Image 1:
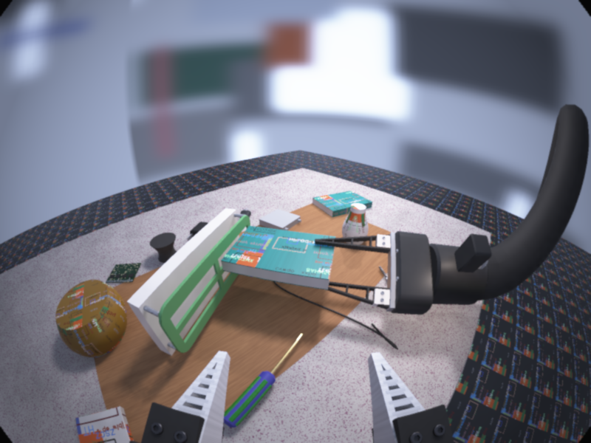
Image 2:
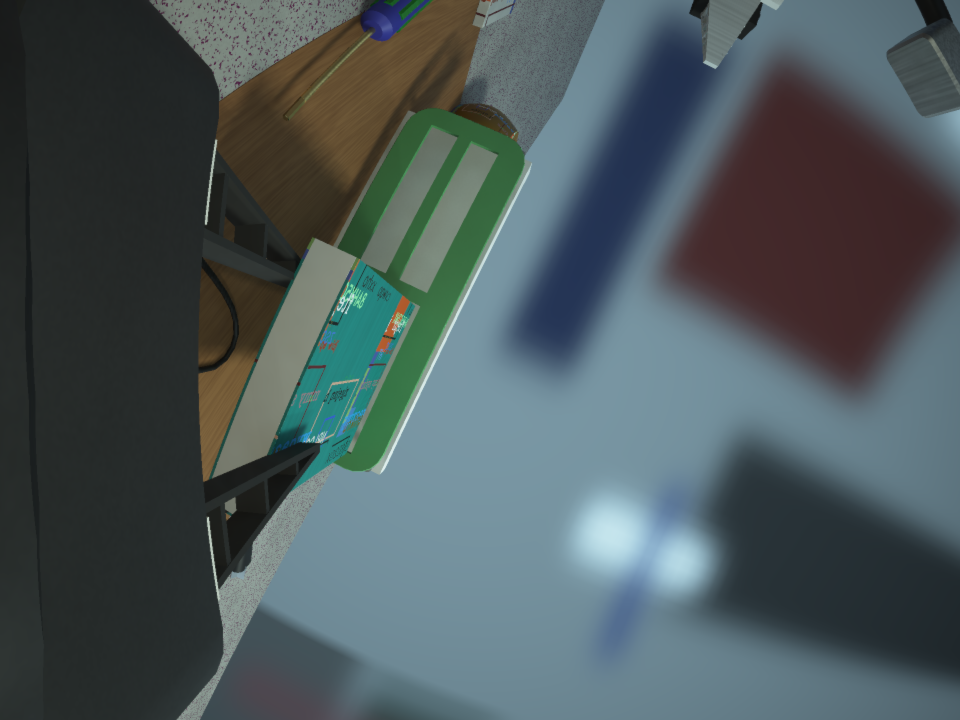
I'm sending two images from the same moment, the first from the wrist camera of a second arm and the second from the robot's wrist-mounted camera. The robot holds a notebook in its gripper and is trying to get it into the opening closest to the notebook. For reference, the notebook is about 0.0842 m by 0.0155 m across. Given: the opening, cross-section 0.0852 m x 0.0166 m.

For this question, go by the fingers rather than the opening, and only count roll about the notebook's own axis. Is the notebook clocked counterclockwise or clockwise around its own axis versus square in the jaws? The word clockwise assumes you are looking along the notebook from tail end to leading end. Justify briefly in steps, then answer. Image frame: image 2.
Across its leading end, its midline runs from (333, 446) to (401, 299)
Square in the fingers, that would run from (367, 455) to (366, 291)
So it's rolled about 26° clockwise
So: Clockwise
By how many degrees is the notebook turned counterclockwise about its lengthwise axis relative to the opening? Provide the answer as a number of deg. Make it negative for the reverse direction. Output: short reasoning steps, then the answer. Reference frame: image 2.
Across its leading end, its midline runs from (333, 446) to (401, 299)
Matched to the opening, that would run from (333, 446) to (401, 299)
So it's rolled about 0°
So: 0
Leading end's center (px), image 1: (237, 246)
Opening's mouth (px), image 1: (235, 245)
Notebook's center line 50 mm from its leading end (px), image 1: (273, 252)
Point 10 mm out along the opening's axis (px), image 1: (242, 246)
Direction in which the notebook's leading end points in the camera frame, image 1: [-0.97, -0.11, 0.20]
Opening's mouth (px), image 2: (370, 374)
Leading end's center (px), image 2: (366, 374)
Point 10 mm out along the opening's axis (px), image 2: (365, 374)
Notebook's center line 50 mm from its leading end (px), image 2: (339, 377)
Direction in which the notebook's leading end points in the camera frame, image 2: [-0.01, 0.01, 1.00]
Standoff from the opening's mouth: 2.5 mm
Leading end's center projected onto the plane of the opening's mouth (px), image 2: (367, 374)
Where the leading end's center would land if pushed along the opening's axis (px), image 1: (235, 245)
